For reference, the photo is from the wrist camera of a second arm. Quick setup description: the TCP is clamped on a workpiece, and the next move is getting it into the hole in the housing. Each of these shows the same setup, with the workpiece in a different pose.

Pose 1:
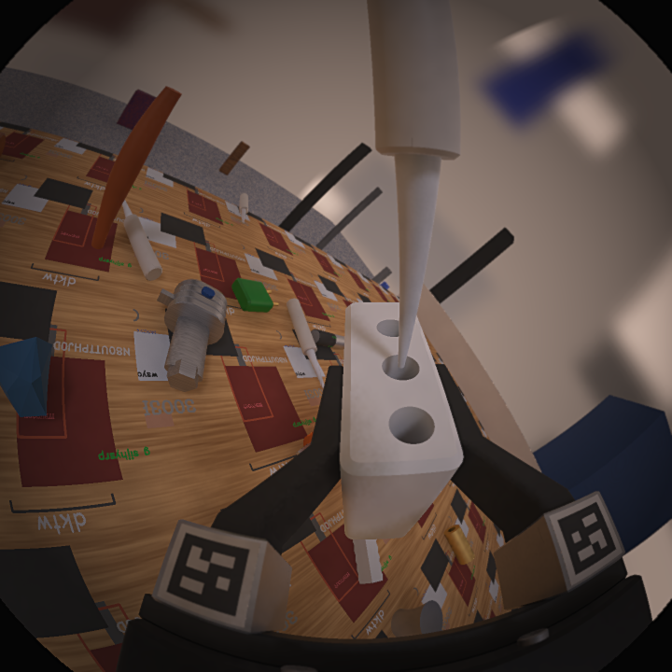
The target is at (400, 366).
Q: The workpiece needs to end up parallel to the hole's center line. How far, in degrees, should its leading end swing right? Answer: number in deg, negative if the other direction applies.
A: 0
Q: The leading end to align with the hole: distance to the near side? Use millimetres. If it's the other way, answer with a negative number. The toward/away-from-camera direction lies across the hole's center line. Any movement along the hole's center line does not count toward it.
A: 0.0

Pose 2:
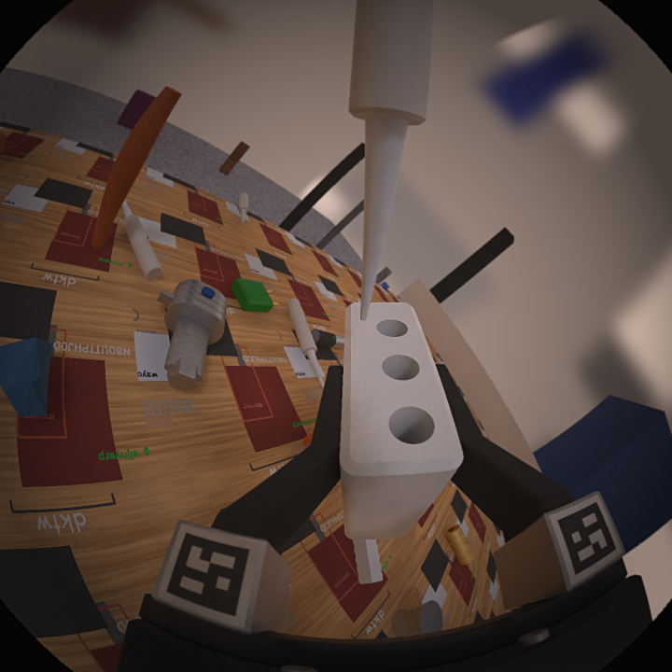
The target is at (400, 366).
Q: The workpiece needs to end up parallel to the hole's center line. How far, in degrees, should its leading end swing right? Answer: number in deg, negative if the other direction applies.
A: 6
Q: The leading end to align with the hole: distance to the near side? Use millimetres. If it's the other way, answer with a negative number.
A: 8.4
